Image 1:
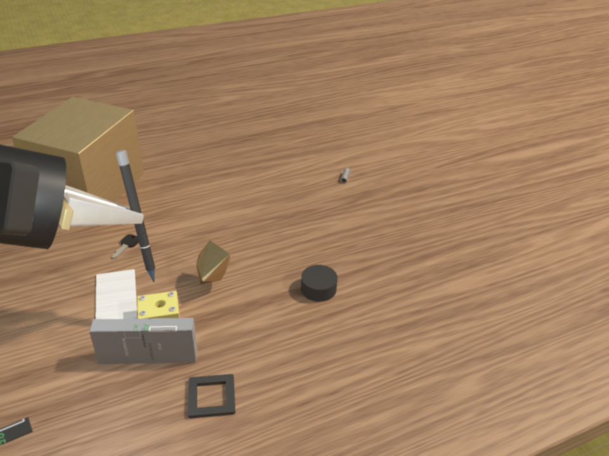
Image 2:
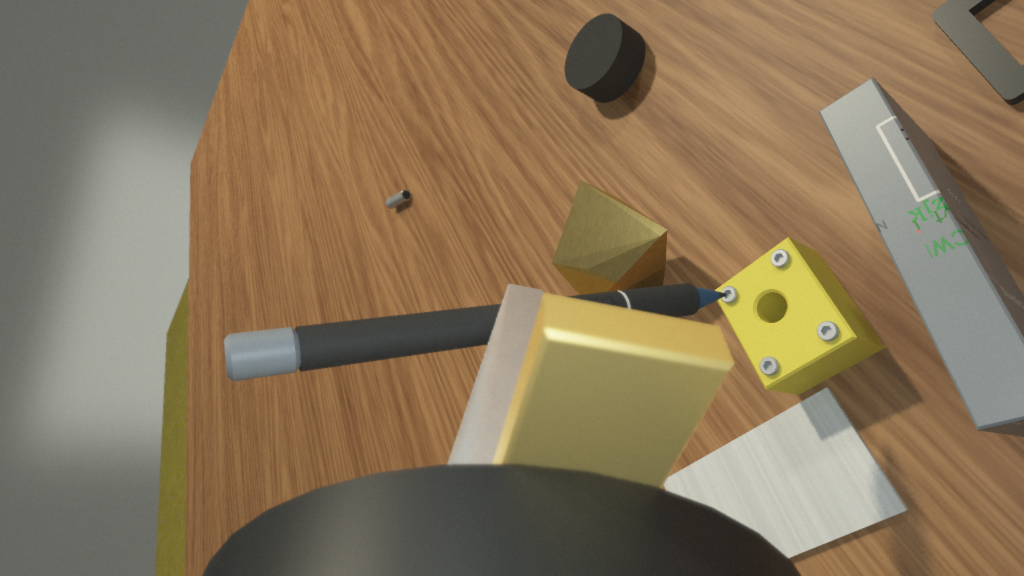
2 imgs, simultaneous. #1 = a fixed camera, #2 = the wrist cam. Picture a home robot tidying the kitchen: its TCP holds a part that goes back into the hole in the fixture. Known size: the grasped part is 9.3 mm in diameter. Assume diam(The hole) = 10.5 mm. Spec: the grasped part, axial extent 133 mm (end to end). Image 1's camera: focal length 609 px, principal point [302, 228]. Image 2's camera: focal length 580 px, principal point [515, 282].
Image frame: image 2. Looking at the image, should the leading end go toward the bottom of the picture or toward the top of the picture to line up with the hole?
up
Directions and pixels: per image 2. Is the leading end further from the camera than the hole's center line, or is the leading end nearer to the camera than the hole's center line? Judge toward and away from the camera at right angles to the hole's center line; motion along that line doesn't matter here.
nearer
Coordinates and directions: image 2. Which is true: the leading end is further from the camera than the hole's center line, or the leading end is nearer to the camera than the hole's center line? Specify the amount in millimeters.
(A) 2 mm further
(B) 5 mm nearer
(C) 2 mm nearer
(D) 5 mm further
C
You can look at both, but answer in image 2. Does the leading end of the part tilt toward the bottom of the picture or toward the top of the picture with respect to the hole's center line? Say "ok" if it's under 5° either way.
up
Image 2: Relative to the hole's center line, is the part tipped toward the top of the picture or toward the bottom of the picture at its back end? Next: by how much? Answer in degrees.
down, 19°
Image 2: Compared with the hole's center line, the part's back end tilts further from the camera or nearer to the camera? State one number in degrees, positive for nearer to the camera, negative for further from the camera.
-8
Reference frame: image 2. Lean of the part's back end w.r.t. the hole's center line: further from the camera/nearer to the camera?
further
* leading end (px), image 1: [154, 282]
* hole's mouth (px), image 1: [159, 303]
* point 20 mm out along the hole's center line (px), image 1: [157, 289]
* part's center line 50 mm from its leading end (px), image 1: [142, 235]
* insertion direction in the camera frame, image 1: [-0.03, 0.78, 0.63]
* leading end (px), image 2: [724, 294]
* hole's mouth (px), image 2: [770, 307]
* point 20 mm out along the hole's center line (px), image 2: [738, 296]
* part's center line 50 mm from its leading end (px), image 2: [583, 312]
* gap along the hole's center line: 31 mm
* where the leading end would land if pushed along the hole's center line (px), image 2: [775, 311]
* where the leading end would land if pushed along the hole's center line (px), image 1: [157, 304]
